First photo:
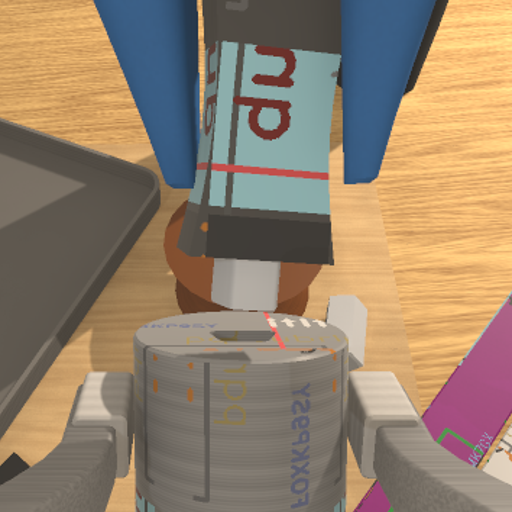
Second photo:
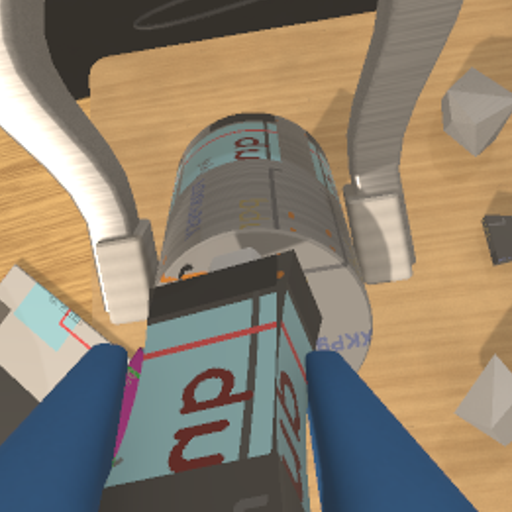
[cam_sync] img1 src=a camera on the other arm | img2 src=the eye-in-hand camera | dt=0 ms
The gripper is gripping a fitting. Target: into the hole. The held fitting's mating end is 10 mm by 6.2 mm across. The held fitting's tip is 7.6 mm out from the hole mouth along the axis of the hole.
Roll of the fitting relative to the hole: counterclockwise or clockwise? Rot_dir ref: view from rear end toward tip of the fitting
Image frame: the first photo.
counterclockwise
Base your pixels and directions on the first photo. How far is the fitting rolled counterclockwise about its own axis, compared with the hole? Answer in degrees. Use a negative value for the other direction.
+10
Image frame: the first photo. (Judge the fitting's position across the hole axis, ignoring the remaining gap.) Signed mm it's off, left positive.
-0.7 mm
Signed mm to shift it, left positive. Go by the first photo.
0.7 mm
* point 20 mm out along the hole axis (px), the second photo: [257, 416]
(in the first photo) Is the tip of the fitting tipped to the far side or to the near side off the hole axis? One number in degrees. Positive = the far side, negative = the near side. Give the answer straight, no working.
-1
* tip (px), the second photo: [239, 269]
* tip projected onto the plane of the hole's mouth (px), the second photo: [239, 239]
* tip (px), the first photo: [247, 306]
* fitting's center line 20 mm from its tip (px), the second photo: [224, 376]
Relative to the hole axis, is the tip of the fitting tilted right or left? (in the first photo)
left
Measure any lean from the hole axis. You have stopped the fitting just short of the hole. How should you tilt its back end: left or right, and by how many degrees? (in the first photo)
Left, 5°
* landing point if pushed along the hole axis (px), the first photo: [247, 358]
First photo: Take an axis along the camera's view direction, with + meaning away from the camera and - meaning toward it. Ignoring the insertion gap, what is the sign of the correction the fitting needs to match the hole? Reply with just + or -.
+
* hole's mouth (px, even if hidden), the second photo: [254, 314]
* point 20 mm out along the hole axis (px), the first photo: [243, 214]
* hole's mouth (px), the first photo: [243, 336]
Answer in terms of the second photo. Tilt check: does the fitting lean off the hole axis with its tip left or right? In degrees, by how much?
right, 5°
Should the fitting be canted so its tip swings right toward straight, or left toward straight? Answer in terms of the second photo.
Left
